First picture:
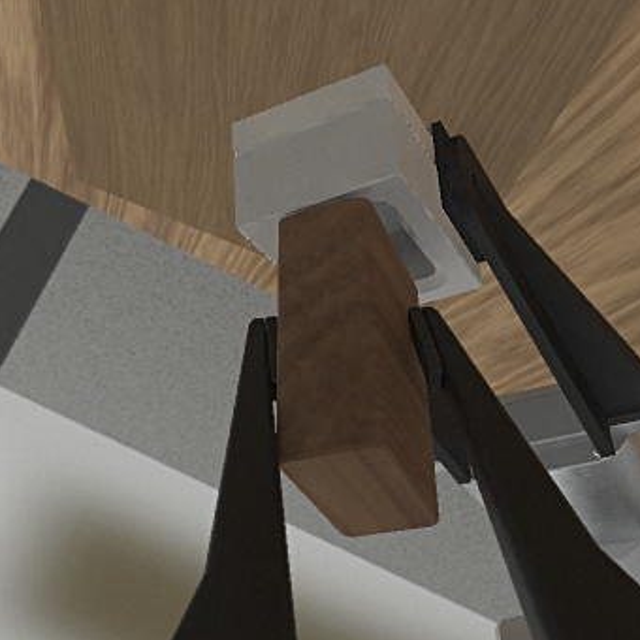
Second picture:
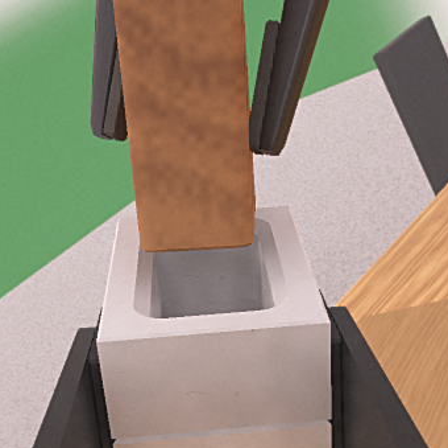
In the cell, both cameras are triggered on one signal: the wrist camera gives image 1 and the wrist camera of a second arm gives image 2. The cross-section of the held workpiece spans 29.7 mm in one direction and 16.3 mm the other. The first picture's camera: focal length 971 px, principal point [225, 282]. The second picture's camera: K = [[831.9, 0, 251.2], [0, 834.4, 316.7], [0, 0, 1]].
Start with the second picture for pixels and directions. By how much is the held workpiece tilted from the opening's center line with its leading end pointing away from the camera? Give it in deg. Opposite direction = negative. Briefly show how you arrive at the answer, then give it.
If it were straight, the held workpiece would be seen about 69° from end-on
It's seen about 76° from end-on
Its tail end leans 76 - 69 = 7° away from the camera, so its leading end points toward the camera
So: -7

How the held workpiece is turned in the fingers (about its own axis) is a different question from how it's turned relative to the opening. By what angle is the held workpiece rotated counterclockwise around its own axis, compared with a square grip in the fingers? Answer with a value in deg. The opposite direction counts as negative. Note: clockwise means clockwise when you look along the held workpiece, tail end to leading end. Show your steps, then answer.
Across its leading end, its midline runs from [155, 228] to [251, 222]
Square in the fingers, that would run from [160, 223] to [248, 227]
So it's rolled about 22° counterclockwise
So: 22

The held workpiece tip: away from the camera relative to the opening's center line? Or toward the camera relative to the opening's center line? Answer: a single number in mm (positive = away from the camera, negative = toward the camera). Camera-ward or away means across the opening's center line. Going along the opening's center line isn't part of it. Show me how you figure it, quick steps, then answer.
The second picture: leading end at [203, 225], opening at [208, 261]
The first picture: leading end at [350, 256], opening at [366, 260]
Let g be the gap along the axis, d the offset away from the second picture's camera, and s the offset to the right in the second picture
s ≈ -0.3 mm
In the second picture it looks 5.7 mm out along the axis: 0.92 g + 0.4 d = 5.7
In the first picture it looks -0.9 mm out along the axis: 0.86 g - 0.48 d - 0.17 s = -0.9
Solving: g = 3.0 mm, d = 7.4 mm
So: 7.4

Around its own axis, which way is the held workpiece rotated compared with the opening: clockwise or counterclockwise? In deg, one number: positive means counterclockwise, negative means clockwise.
-5

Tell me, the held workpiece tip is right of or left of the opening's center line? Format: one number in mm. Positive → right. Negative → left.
-0.3
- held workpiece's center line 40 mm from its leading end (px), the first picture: [360, 467]
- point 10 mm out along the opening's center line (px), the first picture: [372, 308]
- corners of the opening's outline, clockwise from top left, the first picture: [285, 235], [378, 204], [441, 282], [357, 306]
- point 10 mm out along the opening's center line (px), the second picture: [202, 198]
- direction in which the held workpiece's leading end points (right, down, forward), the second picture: [0.06, 0.94, 0.35]
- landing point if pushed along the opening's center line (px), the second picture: [205, 243]
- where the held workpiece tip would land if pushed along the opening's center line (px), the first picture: [349, 242]

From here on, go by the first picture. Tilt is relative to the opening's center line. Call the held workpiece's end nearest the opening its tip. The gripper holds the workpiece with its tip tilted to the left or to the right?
The tip is tilted to the right.

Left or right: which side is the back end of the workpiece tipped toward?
Left
